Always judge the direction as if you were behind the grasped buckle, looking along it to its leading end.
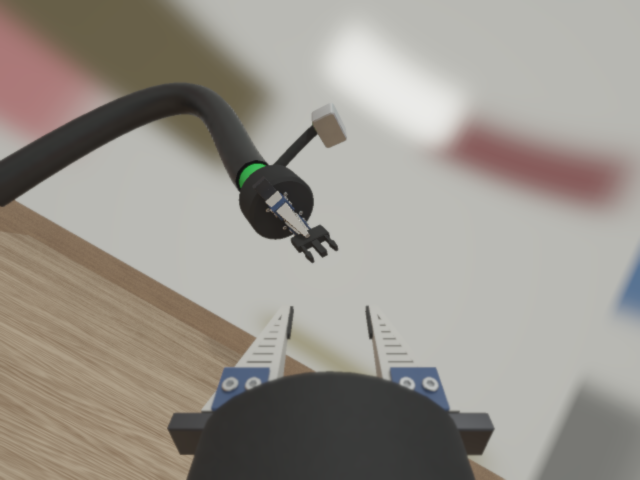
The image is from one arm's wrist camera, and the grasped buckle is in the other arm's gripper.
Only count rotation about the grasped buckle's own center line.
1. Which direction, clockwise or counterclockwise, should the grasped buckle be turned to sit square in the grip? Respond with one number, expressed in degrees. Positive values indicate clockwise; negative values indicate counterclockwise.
21.3
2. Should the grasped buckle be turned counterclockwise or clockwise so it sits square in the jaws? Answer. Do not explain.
clockwise
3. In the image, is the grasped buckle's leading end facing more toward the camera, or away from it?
toward
